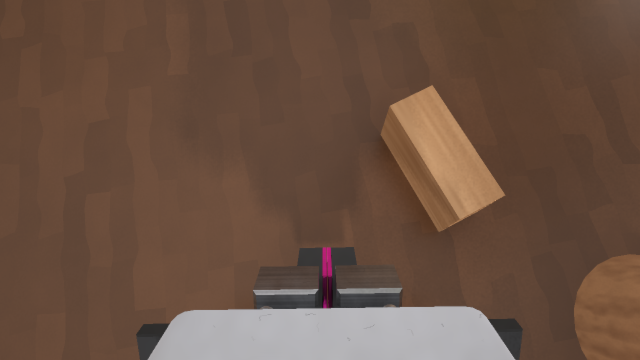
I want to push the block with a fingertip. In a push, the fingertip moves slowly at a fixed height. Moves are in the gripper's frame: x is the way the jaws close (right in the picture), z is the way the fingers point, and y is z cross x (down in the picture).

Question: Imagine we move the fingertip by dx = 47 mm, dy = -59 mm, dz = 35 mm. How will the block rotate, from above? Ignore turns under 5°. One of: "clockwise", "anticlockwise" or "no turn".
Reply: clockwise

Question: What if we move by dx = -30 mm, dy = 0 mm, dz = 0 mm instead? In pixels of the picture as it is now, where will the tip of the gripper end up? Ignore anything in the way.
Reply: [251, 270]

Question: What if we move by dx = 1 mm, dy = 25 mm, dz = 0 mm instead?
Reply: [330, 324]

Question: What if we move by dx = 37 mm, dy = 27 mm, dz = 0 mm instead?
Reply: [417, 327]
